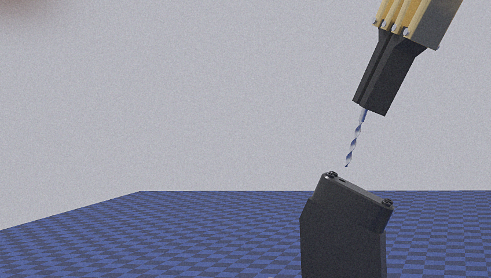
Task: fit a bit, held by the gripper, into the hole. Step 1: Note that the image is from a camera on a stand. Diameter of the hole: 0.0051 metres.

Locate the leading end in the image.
(346, 166)
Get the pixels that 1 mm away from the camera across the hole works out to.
0.3
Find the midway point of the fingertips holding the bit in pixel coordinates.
(368, 108)
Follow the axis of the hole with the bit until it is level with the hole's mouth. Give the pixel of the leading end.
(339, 180)
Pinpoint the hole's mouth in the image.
(342, 180)
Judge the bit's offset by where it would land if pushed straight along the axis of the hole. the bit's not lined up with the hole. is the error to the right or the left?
to the left
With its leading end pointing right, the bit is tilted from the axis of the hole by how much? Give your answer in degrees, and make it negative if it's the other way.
6.1
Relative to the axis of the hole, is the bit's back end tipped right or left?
left
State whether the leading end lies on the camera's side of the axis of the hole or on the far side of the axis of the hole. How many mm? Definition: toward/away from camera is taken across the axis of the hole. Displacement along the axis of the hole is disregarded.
Hard to tell from this view: somewhere between 11.0 mm to the camera's side and 3.0 mm to the far side. A closer look or another angle would help.
